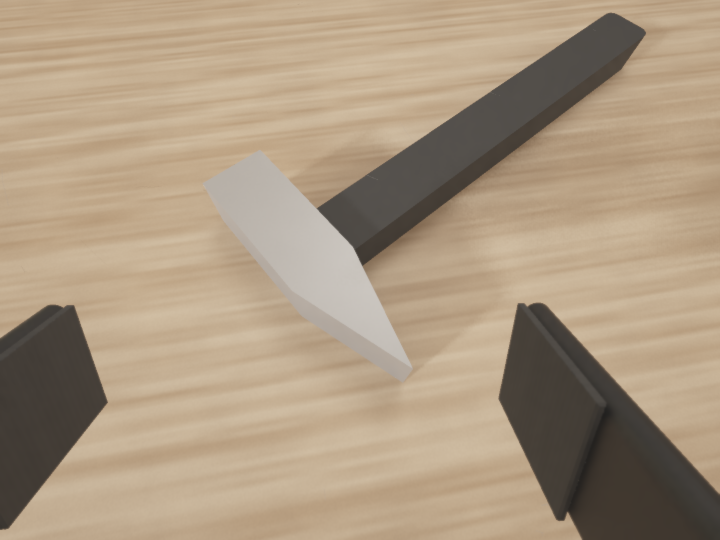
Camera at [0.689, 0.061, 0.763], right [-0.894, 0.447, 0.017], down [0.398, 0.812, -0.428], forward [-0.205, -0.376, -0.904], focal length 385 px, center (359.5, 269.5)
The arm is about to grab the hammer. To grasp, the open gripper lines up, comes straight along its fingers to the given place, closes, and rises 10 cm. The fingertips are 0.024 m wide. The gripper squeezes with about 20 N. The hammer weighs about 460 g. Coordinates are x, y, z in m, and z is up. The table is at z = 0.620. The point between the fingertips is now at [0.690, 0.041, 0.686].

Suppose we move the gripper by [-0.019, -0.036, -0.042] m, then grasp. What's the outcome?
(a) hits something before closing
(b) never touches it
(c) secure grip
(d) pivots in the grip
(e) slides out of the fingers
c

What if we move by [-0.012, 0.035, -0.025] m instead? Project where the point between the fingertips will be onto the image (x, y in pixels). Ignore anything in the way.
[423, 492]

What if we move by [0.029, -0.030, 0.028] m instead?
[17, 215]
